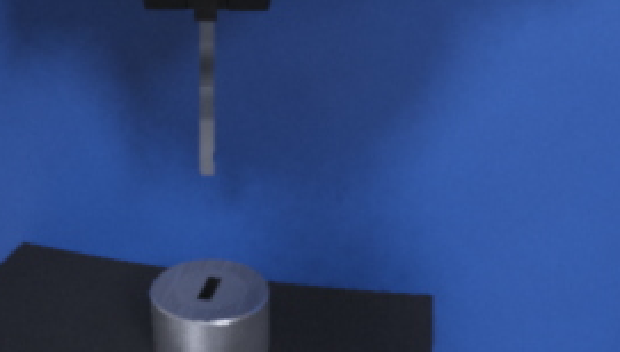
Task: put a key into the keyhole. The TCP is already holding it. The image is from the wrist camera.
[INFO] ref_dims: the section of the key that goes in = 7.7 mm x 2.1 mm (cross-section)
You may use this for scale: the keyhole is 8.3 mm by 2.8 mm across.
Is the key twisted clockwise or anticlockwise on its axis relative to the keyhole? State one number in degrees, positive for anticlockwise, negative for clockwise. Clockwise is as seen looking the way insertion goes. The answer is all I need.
15

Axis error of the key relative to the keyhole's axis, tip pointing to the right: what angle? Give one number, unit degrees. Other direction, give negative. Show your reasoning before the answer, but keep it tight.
Tip at [207, 171]
30 mm back along its center line: [206, 7]
If it were straight, that would be at [203, 2]
The difference has a component of 2.9 px to the right
At about 6.27 px/mm, that's 2.9 / 6.27 = 0.5 mm
Its back end leans asin(0.5 / 30) = 1° that way, so its tip points to the left
So: -1

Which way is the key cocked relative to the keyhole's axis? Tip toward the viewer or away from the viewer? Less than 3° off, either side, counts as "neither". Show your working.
If it were straight, the key would be seen about 65° from end-on
It's seen about 59° from end-on
Its back end leans 65 - 59 = 6° toward the viewer, so its tip points away from the viewer
So: away

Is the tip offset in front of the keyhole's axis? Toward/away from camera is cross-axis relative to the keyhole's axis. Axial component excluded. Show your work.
Tip at [207, 171], keyhole at [209, 288]
Gap along the axis ≈ 26.1 mm
Pushed straight in, it lands at [210, 295]
Its miss has a component of 6.8 px toward the viewer
Scale that way ≈ 2.91 px/mm
Offset = 6.8 / 2.91 = 2.3 mm
So: yes

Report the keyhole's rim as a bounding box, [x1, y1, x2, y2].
[196, 276, 222, 301]

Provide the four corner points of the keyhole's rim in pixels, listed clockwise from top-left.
[208, 276], [222, 278], [210, 301], [196, 299]
